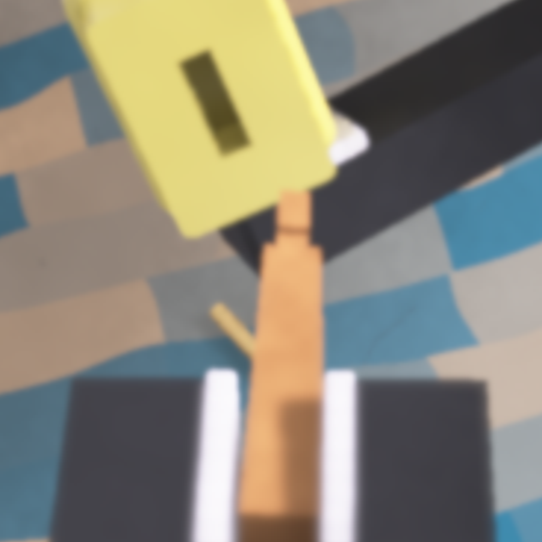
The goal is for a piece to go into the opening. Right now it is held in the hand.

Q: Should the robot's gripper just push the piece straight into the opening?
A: No. Swing the piece's back end 15.4° to the right and 15.8° toward the viewer, pivoting on its tip. Turn it 23.1° anticlockwise, as seen from its back end. Shift the piece 2.5 mm to the left and 2.7 mm toward the viewer. Then slide it straight in.
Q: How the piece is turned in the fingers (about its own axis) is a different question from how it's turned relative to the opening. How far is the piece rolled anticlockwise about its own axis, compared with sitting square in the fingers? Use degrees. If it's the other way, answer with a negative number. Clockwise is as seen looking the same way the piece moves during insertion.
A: -3.9
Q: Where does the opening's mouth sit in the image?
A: [215, 104]
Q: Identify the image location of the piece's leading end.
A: [292, 231]
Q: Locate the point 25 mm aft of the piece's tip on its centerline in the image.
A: [282, 486]
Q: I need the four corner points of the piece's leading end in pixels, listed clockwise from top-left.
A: [280, 189], [309, 191], [303, 270], [276, 269]
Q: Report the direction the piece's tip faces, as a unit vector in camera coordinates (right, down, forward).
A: [0.01, -0.77, 0.63]
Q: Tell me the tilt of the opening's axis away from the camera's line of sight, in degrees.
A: 21.7°
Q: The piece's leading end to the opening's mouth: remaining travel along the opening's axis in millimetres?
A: 23.1 mm
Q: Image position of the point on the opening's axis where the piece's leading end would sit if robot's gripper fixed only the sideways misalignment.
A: [251, 212]
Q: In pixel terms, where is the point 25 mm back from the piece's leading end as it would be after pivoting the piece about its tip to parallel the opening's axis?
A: [351, 390]
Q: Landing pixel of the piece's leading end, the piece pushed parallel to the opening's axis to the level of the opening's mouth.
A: [251, 122]
